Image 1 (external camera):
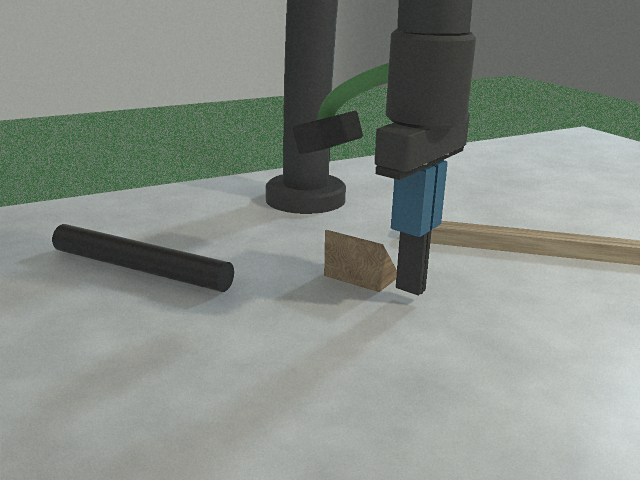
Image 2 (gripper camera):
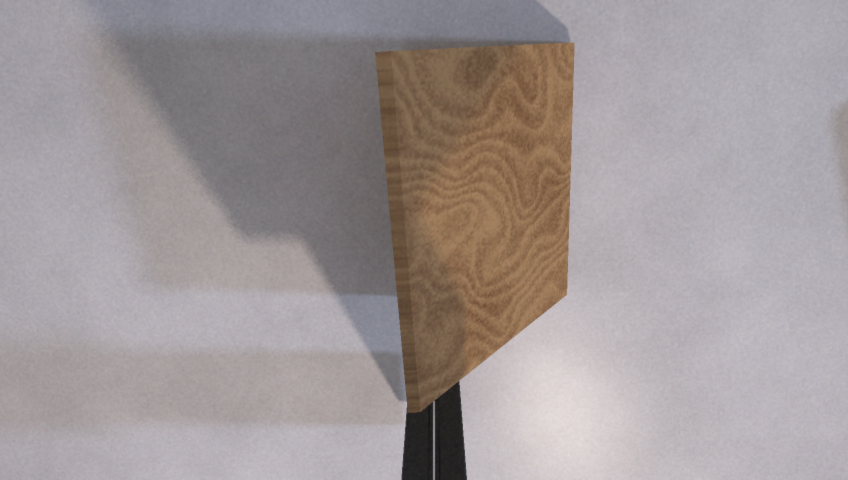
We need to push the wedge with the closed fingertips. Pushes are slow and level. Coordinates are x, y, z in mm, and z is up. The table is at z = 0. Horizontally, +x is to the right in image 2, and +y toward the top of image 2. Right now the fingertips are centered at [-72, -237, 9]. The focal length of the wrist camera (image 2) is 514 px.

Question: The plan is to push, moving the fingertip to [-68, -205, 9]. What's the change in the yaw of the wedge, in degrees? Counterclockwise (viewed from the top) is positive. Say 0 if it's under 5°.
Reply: 0

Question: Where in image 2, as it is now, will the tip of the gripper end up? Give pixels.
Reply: [452, 294]

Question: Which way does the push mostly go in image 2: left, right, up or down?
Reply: up

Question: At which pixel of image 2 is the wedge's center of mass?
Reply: [468, 199]

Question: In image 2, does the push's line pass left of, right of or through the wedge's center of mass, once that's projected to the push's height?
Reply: Through it
